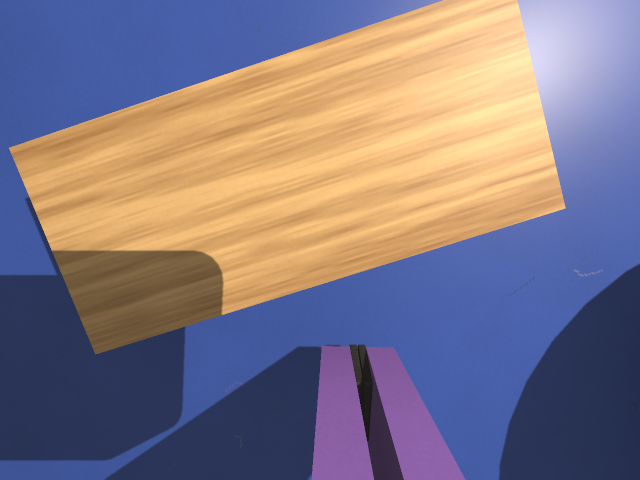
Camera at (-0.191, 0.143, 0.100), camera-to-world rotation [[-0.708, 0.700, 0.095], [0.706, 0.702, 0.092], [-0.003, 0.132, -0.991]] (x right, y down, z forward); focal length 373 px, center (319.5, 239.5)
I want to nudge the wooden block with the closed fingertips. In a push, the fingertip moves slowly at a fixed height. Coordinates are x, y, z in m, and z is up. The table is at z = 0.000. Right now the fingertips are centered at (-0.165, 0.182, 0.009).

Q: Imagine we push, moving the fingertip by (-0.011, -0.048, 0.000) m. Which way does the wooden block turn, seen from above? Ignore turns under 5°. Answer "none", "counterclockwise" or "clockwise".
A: clockwise
